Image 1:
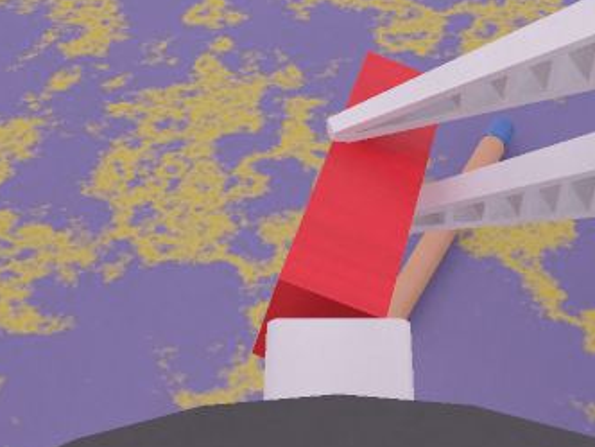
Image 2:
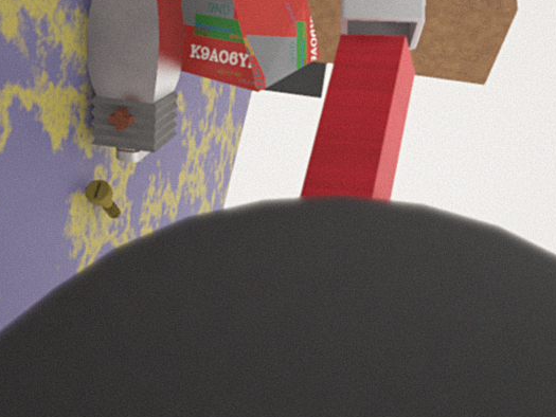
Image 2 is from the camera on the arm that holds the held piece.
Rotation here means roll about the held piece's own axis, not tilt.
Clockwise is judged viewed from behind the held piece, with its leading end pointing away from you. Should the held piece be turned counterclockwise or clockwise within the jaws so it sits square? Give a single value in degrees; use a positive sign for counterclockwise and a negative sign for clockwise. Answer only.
-15.2
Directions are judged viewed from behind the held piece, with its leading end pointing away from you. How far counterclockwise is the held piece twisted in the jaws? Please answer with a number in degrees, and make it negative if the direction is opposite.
15.2
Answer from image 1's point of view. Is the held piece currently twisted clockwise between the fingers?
Yes
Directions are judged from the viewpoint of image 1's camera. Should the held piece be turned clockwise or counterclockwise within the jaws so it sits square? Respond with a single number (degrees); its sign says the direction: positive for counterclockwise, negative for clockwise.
15.2
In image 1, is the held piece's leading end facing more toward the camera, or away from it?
Toward
